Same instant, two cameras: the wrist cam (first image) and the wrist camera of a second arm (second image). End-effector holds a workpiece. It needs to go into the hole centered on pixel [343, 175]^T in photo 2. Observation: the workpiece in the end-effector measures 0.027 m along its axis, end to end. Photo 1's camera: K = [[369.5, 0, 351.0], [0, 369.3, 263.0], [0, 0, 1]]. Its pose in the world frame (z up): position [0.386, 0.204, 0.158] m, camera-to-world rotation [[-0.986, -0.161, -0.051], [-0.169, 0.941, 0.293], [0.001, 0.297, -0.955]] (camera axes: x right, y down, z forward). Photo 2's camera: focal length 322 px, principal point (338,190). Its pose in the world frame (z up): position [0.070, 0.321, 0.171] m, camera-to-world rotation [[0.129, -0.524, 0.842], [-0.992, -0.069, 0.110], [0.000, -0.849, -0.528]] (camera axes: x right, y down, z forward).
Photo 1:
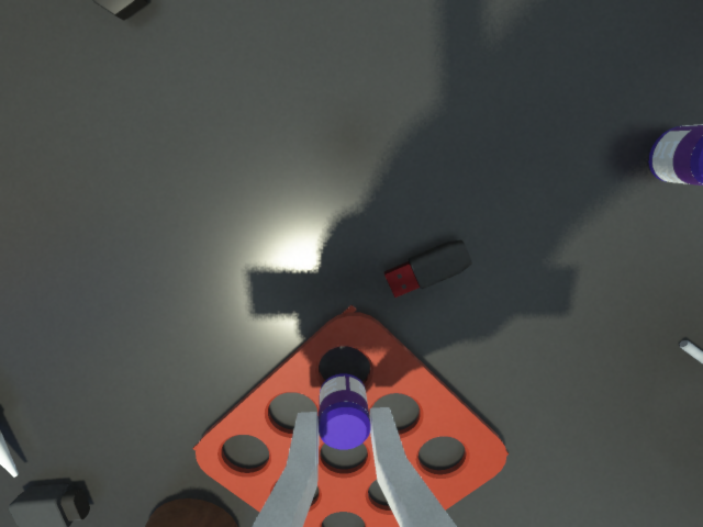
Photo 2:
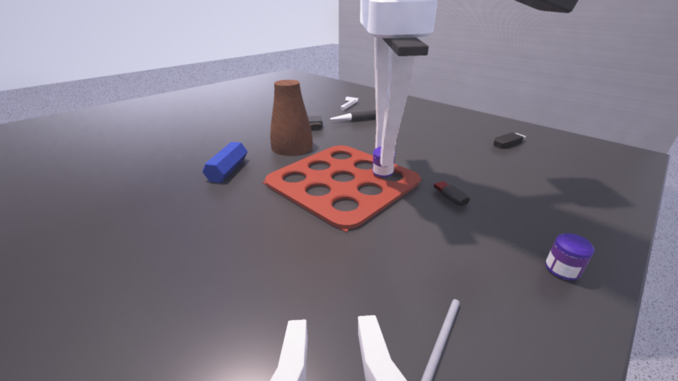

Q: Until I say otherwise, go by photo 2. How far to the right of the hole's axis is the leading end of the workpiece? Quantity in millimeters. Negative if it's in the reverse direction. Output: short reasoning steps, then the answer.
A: Leading end at (382,172), hole at (343,175)
Gap along the axis ≈ 1.8 mm
Pushed straight in, it lands at (382,174)
Its miss has a component of 39.2 px to the right
Scale that way ≈ 0.95 px/mm
Offset = 39.2 / 0.95 = 41.3 mm
Answer: +41.3

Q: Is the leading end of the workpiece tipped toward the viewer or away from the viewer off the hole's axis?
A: Away

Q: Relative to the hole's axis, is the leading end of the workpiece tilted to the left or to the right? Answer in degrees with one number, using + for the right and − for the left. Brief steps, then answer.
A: Leading end at (382,172)
10 mm back along its center line: (383,164)
If it were straight, that would be at (383,164)
The difference has a component of 0.1 px to the left
At about 0.97 px/mm, that's 0.1 / 0.97 = 0.1 mm
Its back end leans asin(0.1 / 10) = 1° that way, so its leading end points to the right
Answer: +1

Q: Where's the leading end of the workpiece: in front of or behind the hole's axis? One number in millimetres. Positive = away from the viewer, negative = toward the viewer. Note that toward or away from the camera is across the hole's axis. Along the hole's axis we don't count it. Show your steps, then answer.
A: Photo 2: leading end at (382,172), hole at (343,175)
Photo 1: leading end at (342,390), hole at (343,457)
Let g be the gap along the axis, d the offset away from photo 2's camera, and s the offset to the right in photo 2
s ≈ 41.2 mm
In photo 2 it looks 2.9 mm out along the axis: 0.87 g + 0.49 d - 0.03 s = 2.9
In photo 1 it looks -1.4 mm across the axis (right is positive): -1.0 d + 0.1 s = -1.4
Solving: g = 1.6 mm, d = 5.5 mm
Answer: +5.5
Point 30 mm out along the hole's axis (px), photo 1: (342,511)
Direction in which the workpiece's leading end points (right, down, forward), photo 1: [-0.06, -0.31, 0.95]
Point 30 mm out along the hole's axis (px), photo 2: (343,149)
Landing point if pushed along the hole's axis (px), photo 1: (342,388)

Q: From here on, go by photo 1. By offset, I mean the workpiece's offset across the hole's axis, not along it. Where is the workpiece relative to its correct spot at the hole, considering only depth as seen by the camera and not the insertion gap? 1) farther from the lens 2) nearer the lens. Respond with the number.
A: 2
